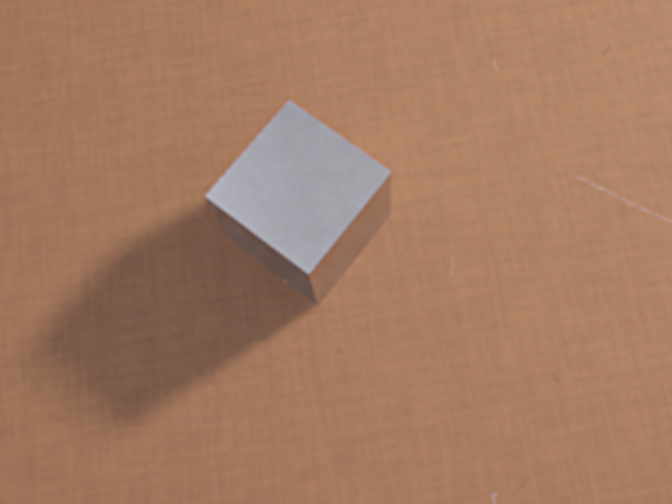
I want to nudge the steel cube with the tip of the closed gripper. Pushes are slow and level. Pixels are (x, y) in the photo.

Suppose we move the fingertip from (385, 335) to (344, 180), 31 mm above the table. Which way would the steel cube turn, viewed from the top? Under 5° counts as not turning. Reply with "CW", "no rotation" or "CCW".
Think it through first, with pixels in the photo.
In the photo, it goes mostly up.
The center of mass is at (304, 205). Projected to the push's height, it's at (300, 191).
The push's line passes right of the center of mass.
Pushing up, right of the center of mass, turns it counterclockwise.
Answer: CCW
